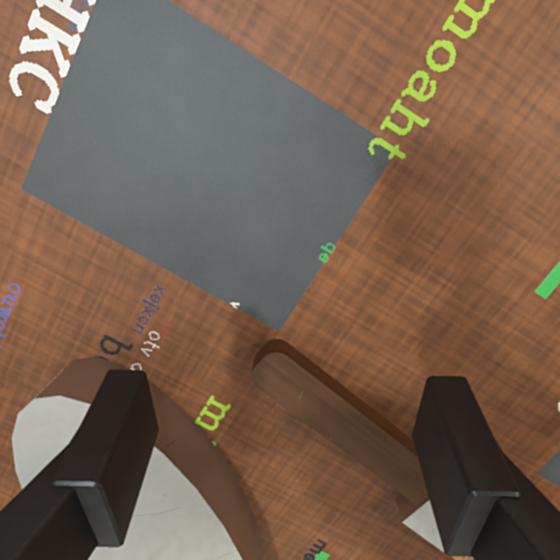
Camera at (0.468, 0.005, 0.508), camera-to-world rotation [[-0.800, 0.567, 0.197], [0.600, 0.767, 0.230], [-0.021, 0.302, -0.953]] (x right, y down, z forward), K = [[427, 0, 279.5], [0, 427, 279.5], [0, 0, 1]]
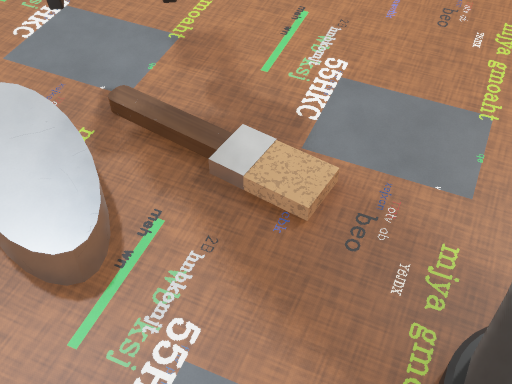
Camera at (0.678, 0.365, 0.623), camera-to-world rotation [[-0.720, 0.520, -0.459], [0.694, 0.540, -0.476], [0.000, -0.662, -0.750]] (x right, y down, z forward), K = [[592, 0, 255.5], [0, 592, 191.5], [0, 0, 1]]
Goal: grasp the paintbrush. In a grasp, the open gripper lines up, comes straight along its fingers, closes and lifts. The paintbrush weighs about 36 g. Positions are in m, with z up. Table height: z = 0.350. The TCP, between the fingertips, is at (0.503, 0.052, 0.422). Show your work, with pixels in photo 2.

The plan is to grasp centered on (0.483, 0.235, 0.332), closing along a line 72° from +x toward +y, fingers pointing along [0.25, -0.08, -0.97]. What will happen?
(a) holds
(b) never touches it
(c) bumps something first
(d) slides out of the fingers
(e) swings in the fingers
Open fingertips: (311, 191) and (363, 262)
Their height above the table: -0.018 m
Way in: a finger hits the paintbrush at (317, 158).
Answer: c
